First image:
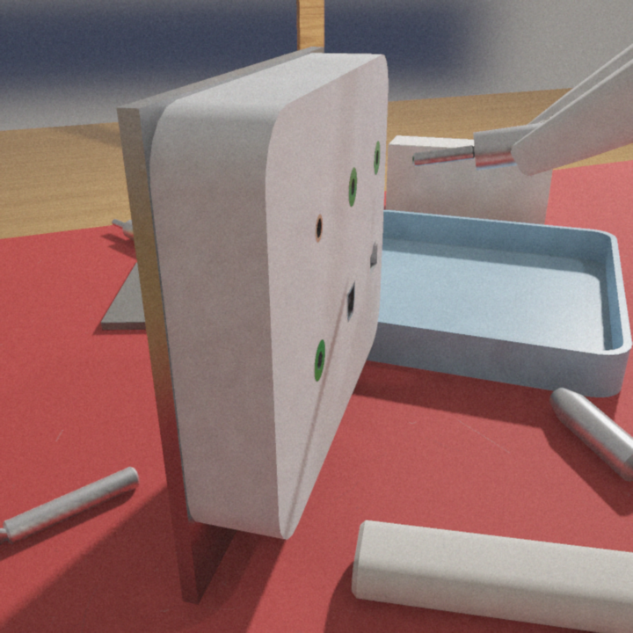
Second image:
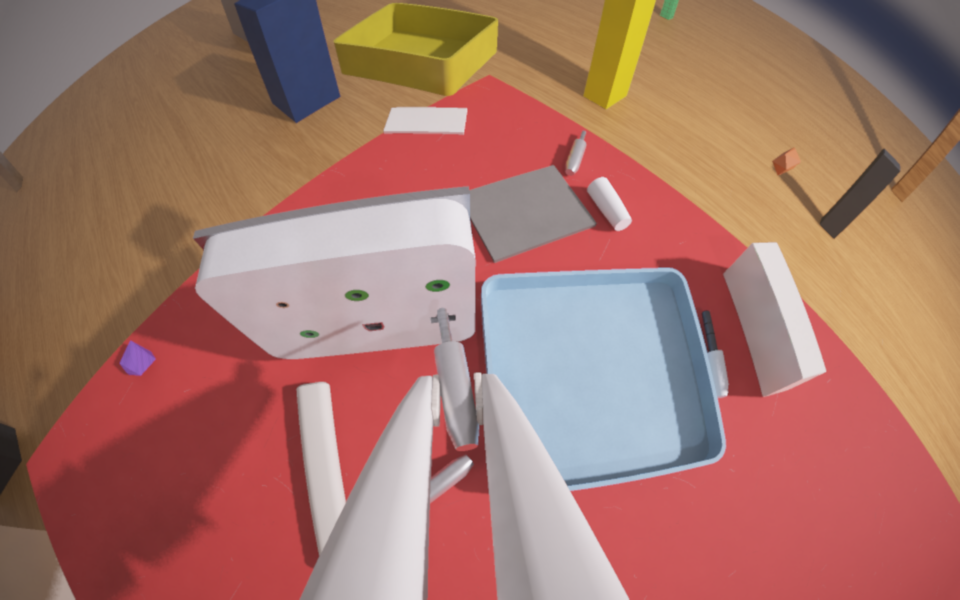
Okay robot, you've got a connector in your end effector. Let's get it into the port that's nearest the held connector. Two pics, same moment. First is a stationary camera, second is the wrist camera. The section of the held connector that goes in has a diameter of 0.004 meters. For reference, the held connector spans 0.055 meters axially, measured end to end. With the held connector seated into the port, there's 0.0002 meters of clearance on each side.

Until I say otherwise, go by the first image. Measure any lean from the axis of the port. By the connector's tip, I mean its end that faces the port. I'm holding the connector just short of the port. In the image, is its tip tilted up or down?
Down
